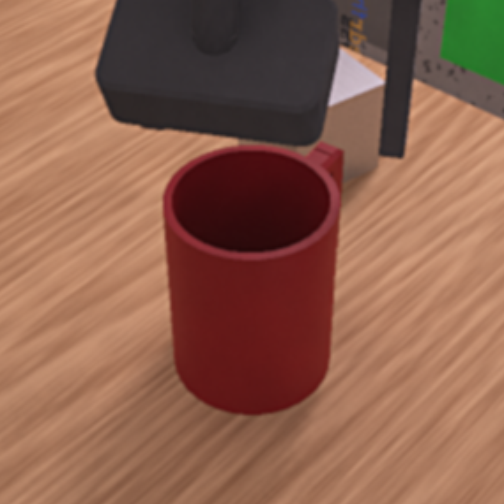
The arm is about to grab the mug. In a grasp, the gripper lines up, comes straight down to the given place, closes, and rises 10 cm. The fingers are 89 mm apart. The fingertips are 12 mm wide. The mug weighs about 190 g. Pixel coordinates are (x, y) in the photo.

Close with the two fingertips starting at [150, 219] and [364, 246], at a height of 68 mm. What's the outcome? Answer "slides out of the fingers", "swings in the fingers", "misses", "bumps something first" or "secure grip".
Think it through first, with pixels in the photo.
Way in: clear.
The fingers overlap it by 23 mm from their tips.
Width at the pads: 68 mm
Once gripped, the pads press on it head-on.
Weight: about 190 g
Center of mass: [260, 282], 0 mm horizontally from the middle of where it's gripped
The pads can hold that.
Answer: secure grip
